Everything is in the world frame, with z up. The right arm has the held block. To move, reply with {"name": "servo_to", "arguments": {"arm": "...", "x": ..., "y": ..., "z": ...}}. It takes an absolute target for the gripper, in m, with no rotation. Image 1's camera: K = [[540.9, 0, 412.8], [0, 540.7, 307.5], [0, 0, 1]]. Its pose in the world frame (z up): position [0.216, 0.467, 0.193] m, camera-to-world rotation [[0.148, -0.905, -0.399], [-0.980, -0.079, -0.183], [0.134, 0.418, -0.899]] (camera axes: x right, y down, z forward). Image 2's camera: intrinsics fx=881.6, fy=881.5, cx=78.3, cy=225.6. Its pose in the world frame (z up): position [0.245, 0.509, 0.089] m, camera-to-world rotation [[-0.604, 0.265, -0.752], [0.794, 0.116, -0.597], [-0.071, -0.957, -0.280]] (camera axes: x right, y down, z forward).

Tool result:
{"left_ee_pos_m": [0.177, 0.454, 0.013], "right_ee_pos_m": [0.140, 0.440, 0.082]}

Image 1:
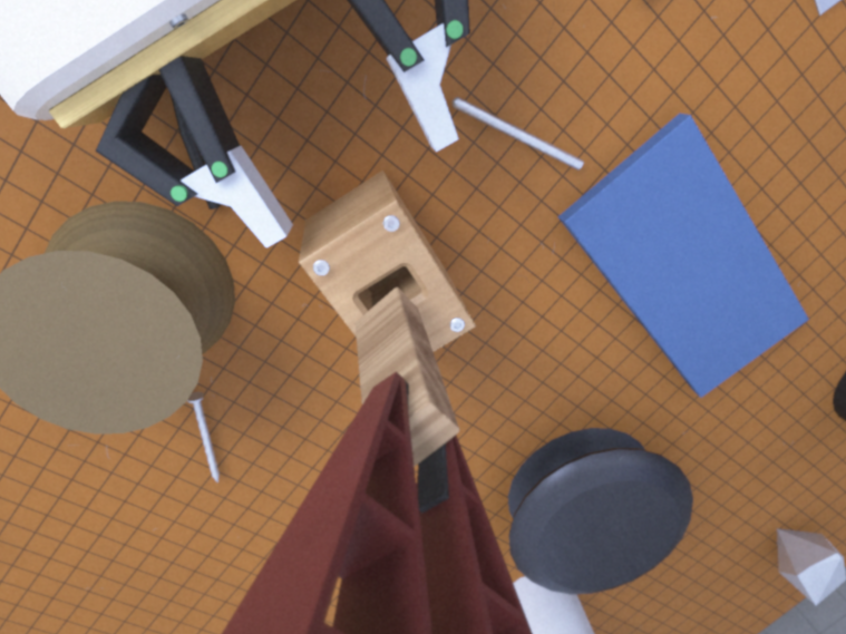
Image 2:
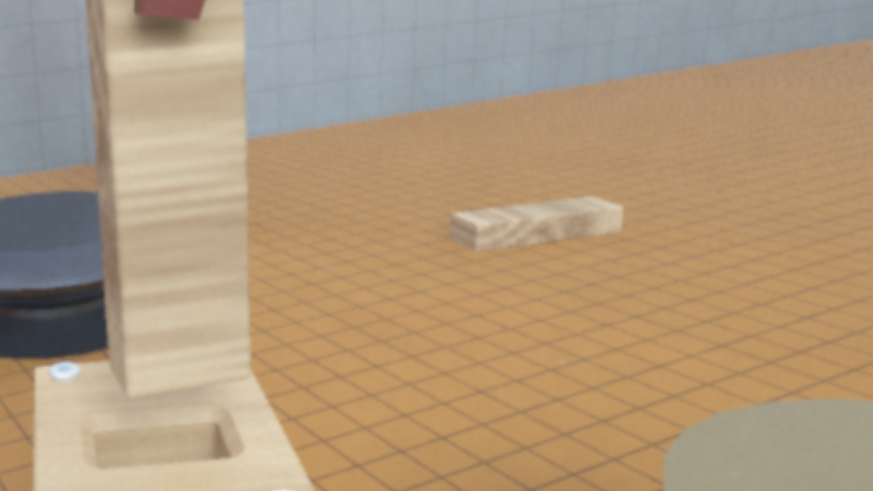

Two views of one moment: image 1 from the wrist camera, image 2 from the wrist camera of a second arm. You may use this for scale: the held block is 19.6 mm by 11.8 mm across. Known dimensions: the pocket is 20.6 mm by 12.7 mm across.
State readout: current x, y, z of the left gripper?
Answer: [0.177, 0.454, 0.013]
